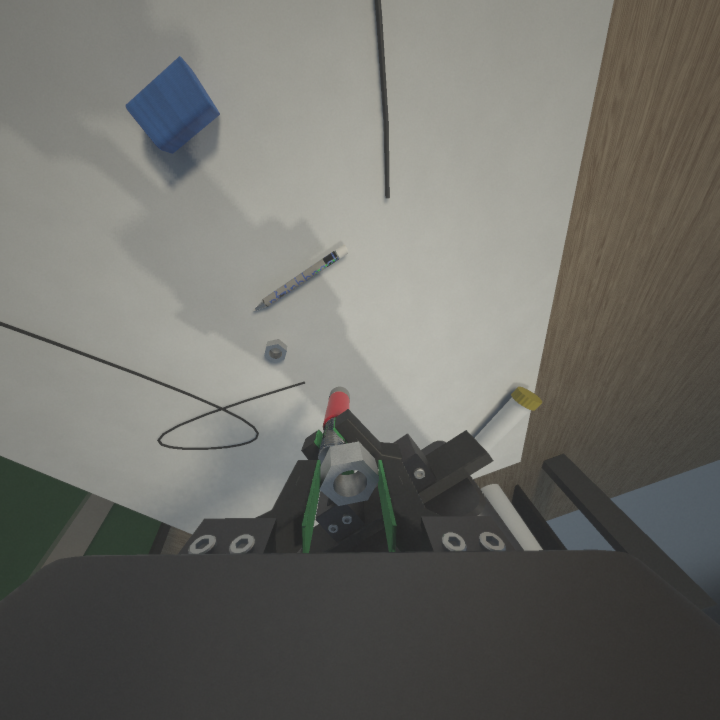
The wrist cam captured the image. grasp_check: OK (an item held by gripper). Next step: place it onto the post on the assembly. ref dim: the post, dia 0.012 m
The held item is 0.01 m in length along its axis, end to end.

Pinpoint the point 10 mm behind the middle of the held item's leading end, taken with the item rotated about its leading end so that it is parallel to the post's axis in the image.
(346, 480)

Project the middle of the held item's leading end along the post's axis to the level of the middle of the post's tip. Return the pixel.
(347, 458)

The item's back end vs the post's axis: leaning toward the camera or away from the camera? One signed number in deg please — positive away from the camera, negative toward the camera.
6

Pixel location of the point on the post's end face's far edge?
(331, 470)

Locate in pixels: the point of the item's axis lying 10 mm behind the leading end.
(350, 483)

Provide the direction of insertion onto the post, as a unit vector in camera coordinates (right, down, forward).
[-0.02, -0.23, 0.97]

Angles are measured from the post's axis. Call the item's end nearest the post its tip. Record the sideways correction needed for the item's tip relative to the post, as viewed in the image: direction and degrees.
Right, 7°

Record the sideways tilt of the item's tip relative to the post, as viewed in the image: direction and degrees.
Left, 7°

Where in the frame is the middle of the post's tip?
(332, 458)

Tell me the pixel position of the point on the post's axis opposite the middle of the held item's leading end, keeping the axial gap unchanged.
(331, 463)

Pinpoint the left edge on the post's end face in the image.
(318, 457)

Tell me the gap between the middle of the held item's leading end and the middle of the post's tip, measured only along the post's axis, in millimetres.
3.3 mm

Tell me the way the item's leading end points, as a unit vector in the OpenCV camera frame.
[-0.14, -0.34, 0.93]

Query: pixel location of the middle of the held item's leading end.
(347, 463)
